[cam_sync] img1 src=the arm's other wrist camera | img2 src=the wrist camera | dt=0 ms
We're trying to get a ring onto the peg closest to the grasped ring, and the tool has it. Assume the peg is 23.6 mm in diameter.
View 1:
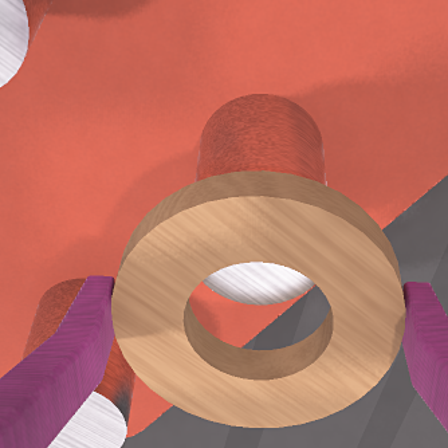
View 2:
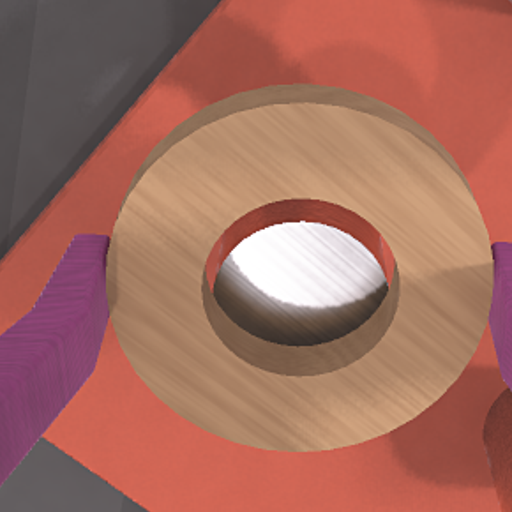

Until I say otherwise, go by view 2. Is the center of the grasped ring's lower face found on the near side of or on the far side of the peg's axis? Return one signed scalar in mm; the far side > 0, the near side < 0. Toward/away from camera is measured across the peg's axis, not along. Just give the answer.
-7

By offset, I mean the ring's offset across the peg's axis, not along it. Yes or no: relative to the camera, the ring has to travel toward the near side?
No

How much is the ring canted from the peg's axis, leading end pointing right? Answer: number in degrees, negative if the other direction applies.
-1

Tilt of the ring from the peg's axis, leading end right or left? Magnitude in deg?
Left, 1 deg

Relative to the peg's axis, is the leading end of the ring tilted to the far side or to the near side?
Near side

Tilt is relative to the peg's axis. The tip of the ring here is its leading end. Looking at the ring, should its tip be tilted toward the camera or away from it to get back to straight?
away
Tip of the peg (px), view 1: [259, 249]
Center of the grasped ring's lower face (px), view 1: [260, 295]
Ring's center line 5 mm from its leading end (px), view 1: [259, 313]
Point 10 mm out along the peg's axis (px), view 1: [259, 288]
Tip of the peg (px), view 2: [301, 305]
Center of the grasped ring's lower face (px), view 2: [300, 263]
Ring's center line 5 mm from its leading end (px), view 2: [300, 281]
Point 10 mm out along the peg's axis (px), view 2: [300, 339]
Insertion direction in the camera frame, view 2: [-0.02, -0.42, 0.91]
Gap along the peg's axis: 3 mm
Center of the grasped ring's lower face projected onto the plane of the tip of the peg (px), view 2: [300, 255]
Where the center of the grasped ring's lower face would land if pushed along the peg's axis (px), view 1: [260, 284]

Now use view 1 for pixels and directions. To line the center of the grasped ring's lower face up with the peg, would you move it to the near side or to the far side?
Near side

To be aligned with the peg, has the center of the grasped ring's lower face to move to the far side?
No
